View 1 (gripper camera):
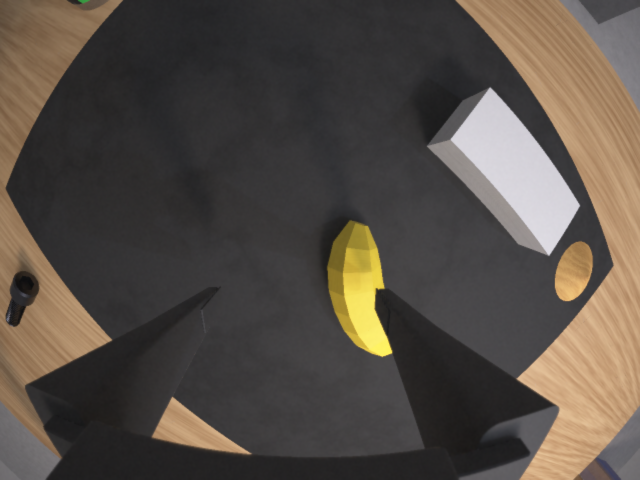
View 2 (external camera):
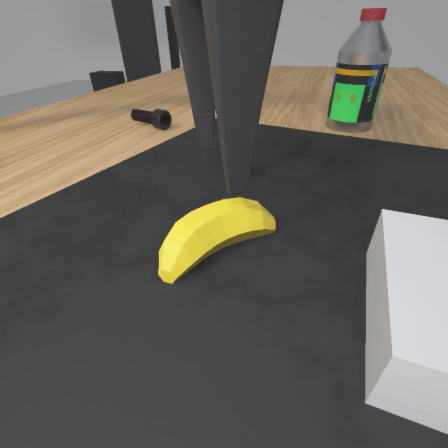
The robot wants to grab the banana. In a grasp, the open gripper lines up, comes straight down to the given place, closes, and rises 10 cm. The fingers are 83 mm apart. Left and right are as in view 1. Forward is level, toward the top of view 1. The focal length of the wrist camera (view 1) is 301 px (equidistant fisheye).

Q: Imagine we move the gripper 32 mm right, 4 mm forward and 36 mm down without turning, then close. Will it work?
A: Yes.

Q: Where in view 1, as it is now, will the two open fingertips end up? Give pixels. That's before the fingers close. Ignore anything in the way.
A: (285, 271) and (411, 270)

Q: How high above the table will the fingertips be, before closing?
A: 10 mm
